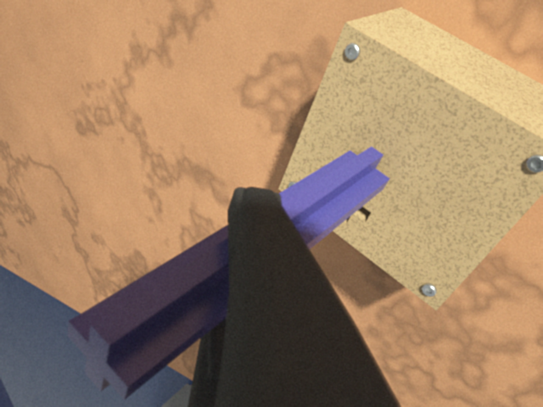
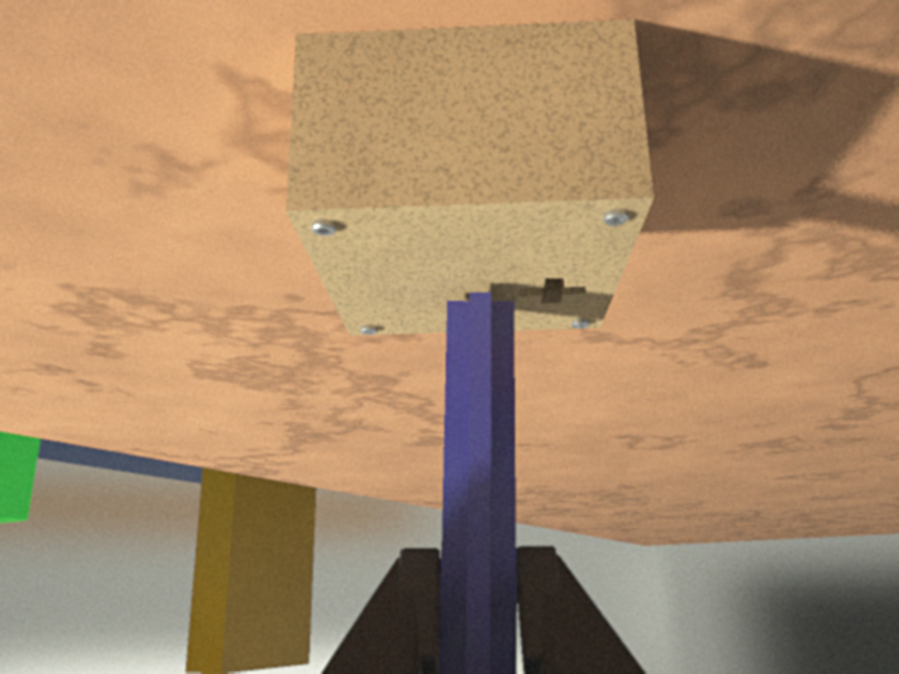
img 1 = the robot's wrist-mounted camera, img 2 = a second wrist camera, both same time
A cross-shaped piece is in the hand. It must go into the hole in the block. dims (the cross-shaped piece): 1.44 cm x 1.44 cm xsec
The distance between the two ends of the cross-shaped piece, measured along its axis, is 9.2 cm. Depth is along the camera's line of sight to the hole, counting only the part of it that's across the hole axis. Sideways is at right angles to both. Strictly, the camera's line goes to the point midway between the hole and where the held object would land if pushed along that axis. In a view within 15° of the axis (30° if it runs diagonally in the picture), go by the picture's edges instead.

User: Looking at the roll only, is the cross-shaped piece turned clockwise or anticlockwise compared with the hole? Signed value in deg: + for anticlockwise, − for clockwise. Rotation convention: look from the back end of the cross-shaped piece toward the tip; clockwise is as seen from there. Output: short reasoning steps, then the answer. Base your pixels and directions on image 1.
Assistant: Across its tip, its midline runs from (347, 155) to (386, 184)
Matched to the hole, that would run from (346, 156) to (386, 183)
So it's rolled about 1° clockwise
Answer: -1
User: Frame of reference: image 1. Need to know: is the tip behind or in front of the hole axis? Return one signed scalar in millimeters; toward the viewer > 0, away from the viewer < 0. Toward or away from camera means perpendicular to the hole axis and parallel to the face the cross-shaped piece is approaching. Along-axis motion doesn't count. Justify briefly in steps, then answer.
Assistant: Image 1: tip at (366, 169), hole at (349, 203)
Image 2: tip at (480, 304), hole at (553, 291)
Let g be the gap along the axis, d the offset away from image 1's camera, and s the offset downward in image 1
s ≈ -5.0 mm
In image 1 it looks -10.1 mm out along the axis: 0.63 g + 0.78 d + 0.02 s = -10.1
In image 2 it looks 1.8 mm out along the axis: 0.93 g + 0.16 d - 0.34 s = 1.8
Solving: g = 2.7 mm, d = -15.0 mm
Answer: 15.0
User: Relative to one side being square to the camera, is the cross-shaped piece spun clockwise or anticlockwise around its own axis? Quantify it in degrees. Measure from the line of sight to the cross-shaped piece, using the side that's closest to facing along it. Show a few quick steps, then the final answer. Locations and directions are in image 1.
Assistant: Across its tip, its midline runs from (347, 155) to (386, 184)
Square to the camera, that would run from (352, 149) to (380, 189)
So it's rolled about 21° anticlockwise
Answer: anticlockwise, 21°
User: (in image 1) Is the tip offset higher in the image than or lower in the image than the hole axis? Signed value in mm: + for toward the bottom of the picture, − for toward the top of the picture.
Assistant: -5.0
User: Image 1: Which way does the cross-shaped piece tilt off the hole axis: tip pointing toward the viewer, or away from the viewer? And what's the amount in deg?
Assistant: away, 2°
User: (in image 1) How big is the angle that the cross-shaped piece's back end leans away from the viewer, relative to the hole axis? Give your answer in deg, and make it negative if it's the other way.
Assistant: -2
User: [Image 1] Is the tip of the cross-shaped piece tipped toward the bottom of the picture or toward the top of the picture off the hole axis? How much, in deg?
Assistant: down, 1°
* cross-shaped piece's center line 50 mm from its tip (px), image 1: (261, 243)
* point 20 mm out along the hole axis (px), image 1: (315, 231)
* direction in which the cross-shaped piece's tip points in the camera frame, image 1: [0.60, -0.37, 0.71]
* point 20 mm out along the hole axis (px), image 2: (558, 380)
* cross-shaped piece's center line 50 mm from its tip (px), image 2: (478, 544)
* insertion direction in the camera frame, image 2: [-0.02, -0.95, 0.32]
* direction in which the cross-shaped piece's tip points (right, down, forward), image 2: [0.02, -0.95, 0.32]
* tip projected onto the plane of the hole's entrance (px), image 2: (480, 293)
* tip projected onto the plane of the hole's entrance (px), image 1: (370, 166)
